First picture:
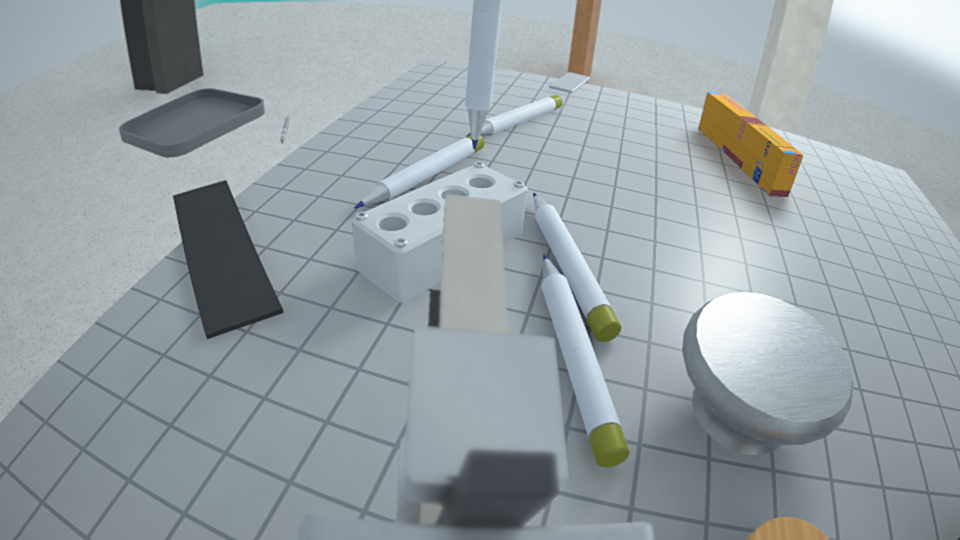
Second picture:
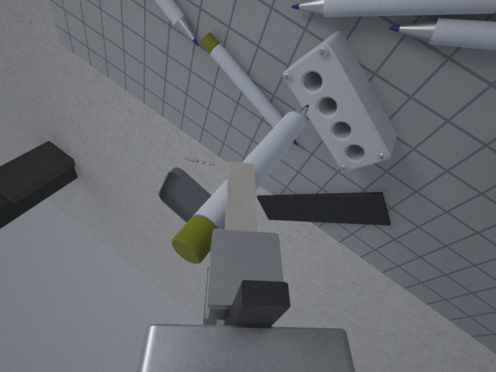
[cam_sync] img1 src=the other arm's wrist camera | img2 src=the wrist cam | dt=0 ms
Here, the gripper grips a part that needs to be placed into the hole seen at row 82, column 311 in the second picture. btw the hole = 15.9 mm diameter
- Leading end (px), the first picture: (474, 148)
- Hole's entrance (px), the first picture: (480, 180)
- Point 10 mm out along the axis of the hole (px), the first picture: (481, 167)
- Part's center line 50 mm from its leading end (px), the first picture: (481, 71)
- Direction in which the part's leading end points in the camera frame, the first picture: [-0.08, 0.78, 0.63]
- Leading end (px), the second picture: (308, 105)
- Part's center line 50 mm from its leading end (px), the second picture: (281, 137)
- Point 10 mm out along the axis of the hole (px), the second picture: (307, 87)
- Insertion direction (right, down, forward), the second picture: [0.50, -0.61, 0.62]
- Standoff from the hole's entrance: 26 mm
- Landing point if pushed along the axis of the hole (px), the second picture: (319, 91)
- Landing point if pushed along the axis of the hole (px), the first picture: (471, 186)
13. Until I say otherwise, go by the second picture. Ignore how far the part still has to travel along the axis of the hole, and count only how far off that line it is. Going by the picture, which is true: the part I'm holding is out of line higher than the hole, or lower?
lower
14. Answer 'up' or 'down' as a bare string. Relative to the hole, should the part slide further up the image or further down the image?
up
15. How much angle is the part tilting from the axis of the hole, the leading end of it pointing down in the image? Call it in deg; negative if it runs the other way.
1
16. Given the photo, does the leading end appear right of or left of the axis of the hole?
Right
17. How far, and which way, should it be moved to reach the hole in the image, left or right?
8 mm left
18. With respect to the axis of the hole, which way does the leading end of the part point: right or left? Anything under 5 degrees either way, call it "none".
none
